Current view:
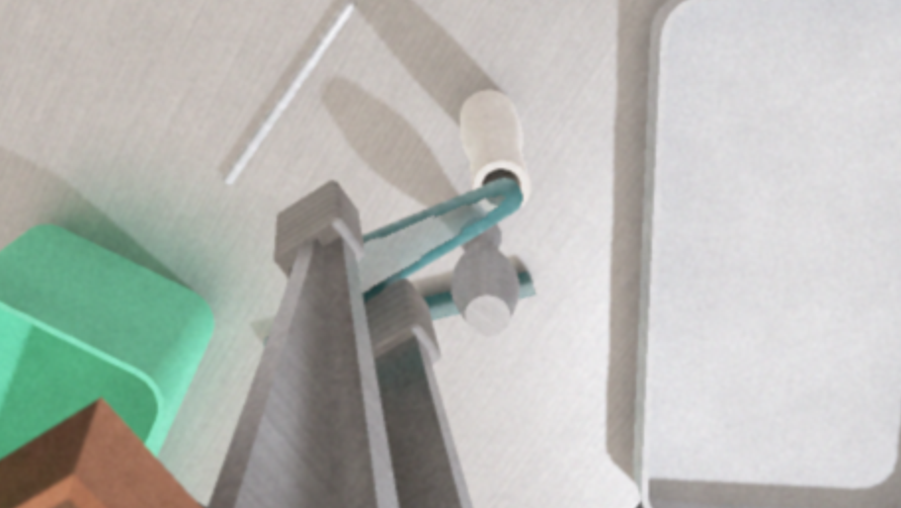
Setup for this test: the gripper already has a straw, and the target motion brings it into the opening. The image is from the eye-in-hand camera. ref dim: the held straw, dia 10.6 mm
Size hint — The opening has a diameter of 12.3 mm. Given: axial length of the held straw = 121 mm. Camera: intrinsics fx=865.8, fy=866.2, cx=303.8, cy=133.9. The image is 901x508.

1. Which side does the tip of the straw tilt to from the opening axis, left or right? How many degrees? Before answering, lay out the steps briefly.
Tip at x=504, y=196
50 mm back along its center line: x=455, y=221
If it were straight, that would be at x=517, y=264
The difference has a component of 53.1 px left
At about 4.42 px/mm, that's 53.1 / 4.42 = 12.0 mm
Its rear end leans asin(12.0 / 50) = 14° that way, so its tip points right
=> 14° right
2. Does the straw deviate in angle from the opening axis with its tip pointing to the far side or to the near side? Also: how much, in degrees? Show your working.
Tip at x=504, y=196
50 mm back along its center line: x=455, y=221
If it were straight, that would be at x=517, y=264
The difference has a component of 47.4 px to the near side
At about 4.11 px/mm, that's 47.4 / 4.11 = 11.5 mm
Its rear end leans asin(11.5 / 50) = 13° that way, so its tip points to the far side
=> 13° to the far side
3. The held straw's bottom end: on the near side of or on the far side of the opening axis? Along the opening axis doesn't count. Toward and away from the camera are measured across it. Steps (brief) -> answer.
Tip at x=504, y=196, opening at x=501, y=187
Gap along the axis ≈ 16.7 mm
Pushed straight in, it lands at x=501, y=179
Its miss has a component of 7.6 px to the near side
Scale that way ≈ 3.17 px/mm
Offset = 7.6 / 3.17 = 2.4 mm
=> Near side
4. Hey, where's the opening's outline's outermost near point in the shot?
x=497, y=168
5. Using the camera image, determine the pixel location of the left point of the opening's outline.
x=481, y=190
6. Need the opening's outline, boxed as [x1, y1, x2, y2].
[480, 168, 522, 206]
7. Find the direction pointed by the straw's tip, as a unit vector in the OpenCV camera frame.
[0.44, -0.05, 0.90]
